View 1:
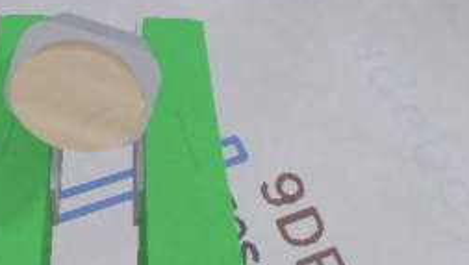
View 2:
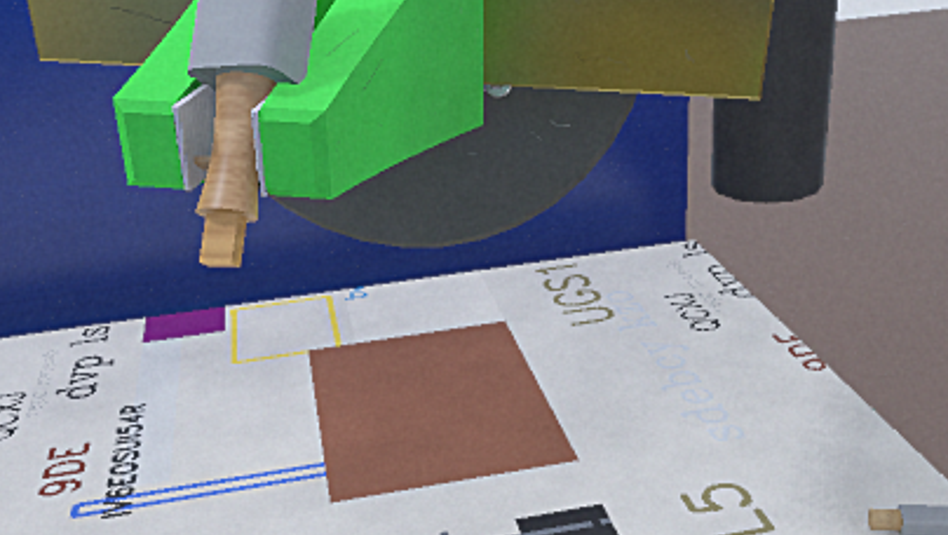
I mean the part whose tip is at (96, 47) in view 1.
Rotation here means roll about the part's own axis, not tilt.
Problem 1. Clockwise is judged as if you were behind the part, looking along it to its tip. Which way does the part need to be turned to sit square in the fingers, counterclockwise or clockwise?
counterclockwise
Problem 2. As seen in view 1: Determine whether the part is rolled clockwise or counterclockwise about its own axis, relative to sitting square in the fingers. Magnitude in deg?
16° clockwise
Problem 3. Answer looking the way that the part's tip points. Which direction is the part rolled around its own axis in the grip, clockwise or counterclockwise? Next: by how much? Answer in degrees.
16° clockwise
